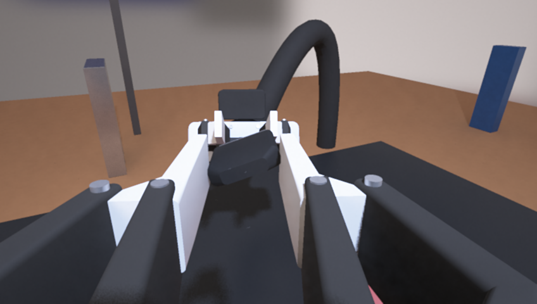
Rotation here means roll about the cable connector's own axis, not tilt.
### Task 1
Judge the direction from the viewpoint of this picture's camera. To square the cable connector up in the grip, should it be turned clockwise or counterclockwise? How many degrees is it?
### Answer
Clockwise, 19°

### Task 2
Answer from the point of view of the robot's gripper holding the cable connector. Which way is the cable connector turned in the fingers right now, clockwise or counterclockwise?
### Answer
Counterclockwise

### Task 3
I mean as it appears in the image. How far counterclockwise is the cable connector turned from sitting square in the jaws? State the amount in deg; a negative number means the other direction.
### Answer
19
